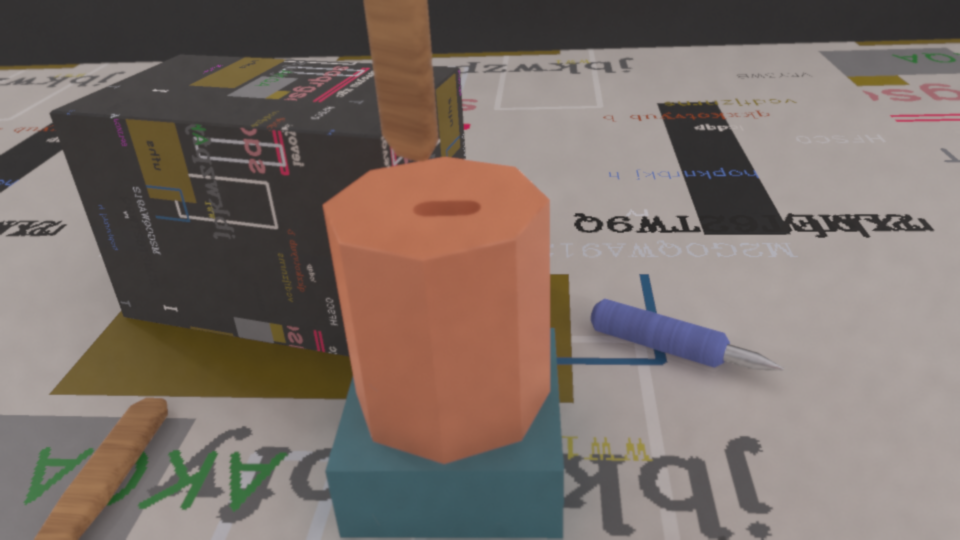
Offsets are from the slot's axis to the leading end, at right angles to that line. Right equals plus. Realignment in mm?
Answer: 5.8 mm
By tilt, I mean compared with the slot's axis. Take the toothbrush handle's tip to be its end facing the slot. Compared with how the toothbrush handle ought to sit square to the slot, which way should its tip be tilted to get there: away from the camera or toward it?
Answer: Toward it
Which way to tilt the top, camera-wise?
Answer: Away from the camera.
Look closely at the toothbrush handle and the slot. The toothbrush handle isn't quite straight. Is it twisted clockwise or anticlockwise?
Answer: clockwise
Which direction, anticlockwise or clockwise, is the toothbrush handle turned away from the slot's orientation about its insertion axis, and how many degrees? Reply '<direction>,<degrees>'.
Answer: clockwise,25
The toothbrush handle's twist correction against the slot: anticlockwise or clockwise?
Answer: The twist correction is anticlockwise.
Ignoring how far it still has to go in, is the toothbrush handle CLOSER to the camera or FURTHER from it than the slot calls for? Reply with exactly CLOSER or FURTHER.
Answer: CLOSER
